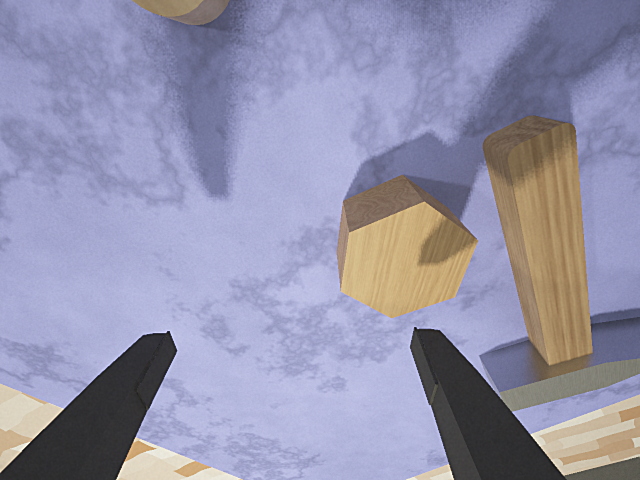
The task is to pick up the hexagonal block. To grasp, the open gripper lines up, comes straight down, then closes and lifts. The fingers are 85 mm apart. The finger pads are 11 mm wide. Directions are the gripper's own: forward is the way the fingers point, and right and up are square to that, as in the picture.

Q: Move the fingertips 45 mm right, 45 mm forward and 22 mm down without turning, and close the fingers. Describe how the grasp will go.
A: It slips out as the fingers close.
